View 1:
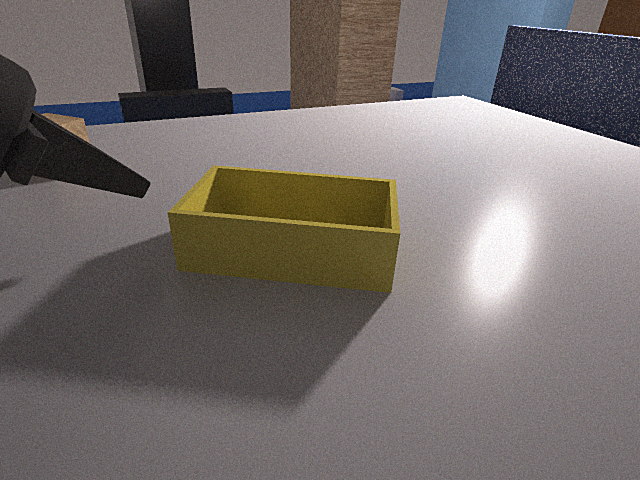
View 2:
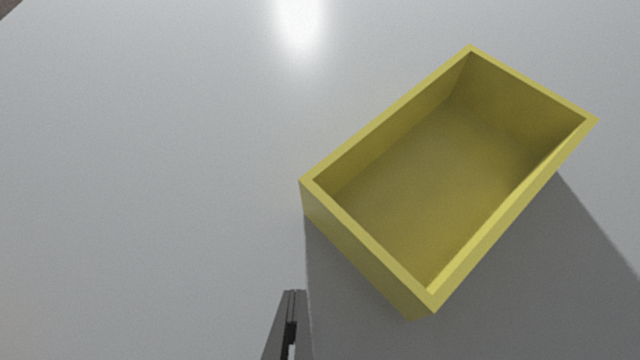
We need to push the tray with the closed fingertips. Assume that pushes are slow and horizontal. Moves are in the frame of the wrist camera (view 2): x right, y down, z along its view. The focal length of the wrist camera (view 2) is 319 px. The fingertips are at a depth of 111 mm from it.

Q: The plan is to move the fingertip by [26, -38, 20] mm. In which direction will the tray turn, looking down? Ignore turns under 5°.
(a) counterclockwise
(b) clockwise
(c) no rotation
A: b

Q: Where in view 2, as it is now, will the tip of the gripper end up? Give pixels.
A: [364, 188]

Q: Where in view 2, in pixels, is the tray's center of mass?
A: [438, 173]
